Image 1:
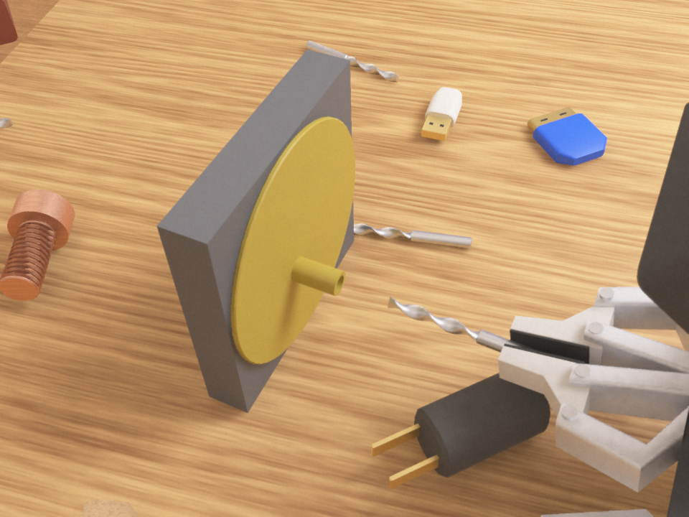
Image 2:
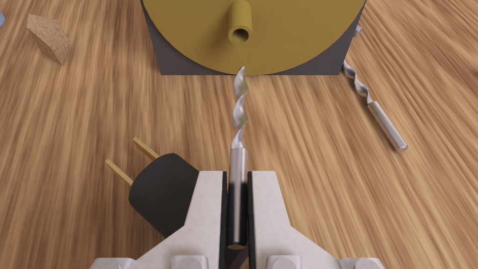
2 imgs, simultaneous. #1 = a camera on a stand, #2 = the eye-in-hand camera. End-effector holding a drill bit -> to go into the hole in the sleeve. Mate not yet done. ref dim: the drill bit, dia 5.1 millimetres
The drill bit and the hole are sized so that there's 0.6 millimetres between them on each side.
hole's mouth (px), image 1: (339, 283)
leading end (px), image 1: (389, 302)
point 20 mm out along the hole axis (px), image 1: (392, 302)
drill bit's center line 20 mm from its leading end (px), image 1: (443, 322)
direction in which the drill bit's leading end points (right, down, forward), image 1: [-0.89, -0.33, 0.31]
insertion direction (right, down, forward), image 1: [-0.90, -0.31, 0.29]
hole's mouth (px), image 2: (240, 35)
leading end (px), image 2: (241, 71)
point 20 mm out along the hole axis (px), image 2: (240, 72)
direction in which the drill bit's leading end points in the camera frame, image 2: [0.03, -0.81, 0.58]
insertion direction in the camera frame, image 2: [0.00, -0.81, 0.59]
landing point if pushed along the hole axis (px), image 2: (240, 37)
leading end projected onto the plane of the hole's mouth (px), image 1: (340, 284)
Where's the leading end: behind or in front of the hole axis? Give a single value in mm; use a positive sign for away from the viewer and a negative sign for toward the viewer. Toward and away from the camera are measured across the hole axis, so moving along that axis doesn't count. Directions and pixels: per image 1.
+0.6
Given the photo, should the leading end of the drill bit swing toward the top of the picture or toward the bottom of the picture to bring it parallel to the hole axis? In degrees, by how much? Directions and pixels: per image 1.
1 degree down
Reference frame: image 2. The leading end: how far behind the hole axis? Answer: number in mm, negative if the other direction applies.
+0.6
